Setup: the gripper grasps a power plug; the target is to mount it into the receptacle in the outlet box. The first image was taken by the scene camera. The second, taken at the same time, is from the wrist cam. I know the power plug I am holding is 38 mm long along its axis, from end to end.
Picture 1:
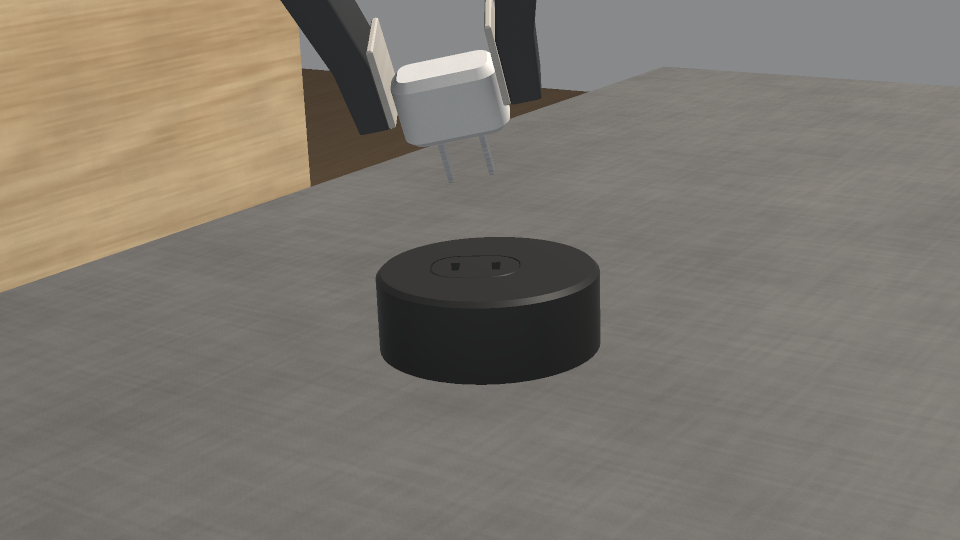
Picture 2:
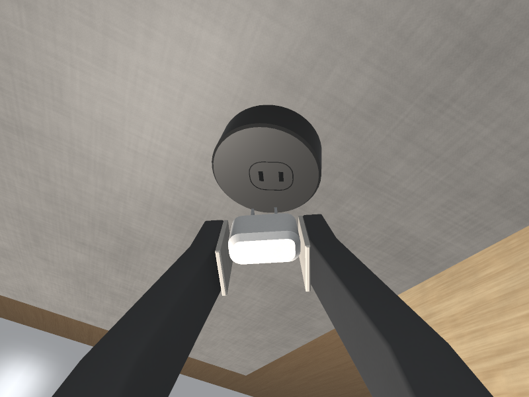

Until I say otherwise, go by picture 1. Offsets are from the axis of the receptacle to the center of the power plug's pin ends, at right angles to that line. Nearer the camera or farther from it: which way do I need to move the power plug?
Nearer the camera.
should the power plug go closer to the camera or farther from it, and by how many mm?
closer to the camera, 3 mm
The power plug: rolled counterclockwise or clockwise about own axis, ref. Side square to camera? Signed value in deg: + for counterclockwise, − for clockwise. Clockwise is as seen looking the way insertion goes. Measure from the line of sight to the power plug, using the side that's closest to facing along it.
-9.3
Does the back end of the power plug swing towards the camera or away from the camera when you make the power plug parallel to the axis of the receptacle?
Away
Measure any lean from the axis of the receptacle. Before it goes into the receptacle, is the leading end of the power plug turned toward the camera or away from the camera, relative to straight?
away
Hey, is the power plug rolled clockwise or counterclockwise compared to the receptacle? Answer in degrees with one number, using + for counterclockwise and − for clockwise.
0.0
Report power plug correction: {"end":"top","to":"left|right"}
{"end":"top","to":"right"}
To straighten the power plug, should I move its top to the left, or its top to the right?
Top to the right
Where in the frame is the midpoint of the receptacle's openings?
(475, 266)
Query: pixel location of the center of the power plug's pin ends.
(471, 173)
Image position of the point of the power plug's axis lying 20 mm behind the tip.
(456, 118)
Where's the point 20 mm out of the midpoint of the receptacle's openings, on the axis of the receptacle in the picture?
(472, 204)
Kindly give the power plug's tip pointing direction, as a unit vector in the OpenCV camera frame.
[0.23, 0.79, 0.57]
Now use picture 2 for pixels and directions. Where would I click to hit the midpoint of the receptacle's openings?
(271, 176)
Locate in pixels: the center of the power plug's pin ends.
(264, 212)
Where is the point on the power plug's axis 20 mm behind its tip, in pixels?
(264, 230)
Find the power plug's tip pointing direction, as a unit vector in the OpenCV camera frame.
[0.00, -0.40, 0.92]
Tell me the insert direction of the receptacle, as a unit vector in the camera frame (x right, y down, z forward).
[0.16, -0.67, 0.73]
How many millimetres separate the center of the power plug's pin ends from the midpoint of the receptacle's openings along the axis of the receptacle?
29 mm
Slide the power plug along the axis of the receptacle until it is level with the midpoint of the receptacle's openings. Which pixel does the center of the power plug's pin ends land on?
(271, 180)
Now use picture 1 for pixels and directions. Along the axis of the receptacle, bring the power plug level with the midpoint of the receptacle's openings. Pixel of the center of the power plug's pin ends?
(475, 263)
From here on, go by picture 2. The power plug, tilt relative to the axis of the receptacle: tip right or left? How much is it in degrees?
5.5 deg left
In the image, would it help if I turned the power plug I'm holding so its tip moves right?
Yes
